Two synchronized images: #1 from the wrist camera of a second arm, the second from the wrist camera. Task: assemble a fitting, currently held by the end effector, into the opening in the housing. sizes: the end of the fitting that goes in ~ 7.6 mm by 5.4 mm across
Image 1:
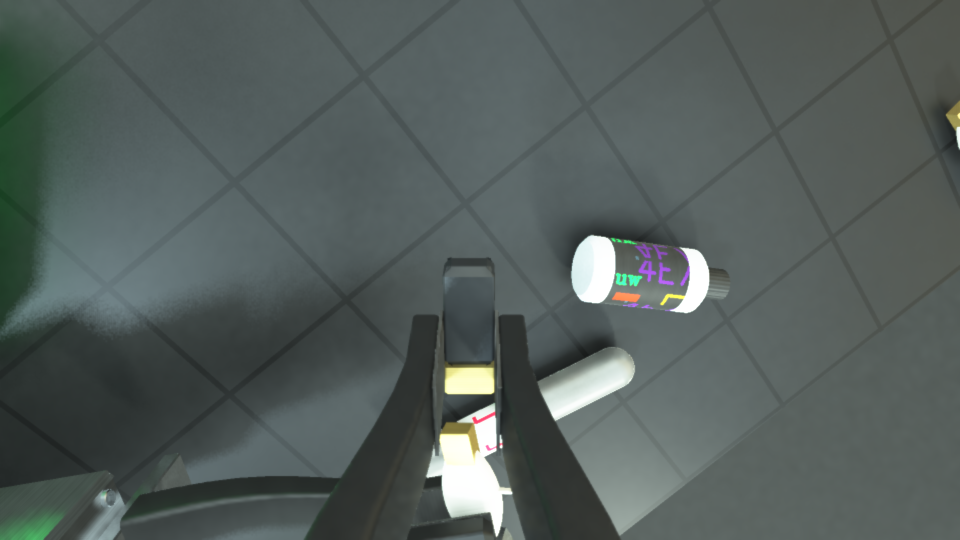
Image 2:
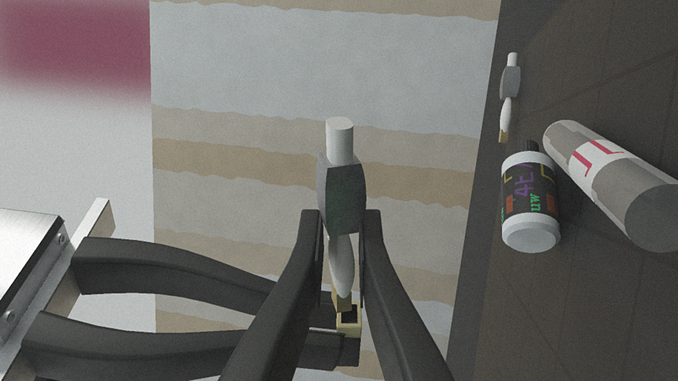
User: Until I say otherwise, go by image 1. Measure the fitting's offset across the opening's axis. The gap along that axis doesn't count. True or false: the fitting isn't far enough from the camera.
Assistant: True
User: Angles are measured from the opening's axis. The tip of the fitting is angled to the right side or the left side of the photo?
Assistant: It is angled to the left side.
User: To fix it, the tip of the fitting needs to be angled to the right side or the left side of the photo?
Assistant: It needs to be angled to the right side.
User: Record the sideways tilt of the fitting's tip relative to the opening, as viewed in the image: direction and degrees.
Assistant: Left, 11°
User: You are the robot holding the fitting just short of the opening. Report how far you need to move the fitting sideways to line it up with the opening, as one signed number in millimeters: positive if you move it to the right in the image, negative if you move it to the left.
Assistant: +3.4 mm
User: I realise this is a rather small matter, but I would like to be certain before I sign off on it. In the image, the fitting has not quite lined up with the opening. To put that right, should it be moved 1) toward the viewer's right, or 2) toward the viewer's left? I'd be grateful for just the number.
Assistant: 1
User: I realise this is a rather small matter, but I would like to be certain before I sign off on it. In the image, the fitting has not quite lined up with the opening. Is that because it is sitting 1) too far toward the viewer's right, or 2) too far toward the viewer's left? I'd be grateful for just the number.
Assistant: 2
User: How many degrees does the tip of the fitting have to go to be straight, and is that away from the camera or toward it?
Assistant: 2°, toward the camera
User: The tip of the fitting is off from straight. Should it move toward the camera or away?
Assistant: toward
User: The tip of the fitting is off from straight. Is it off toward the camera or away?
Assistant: away
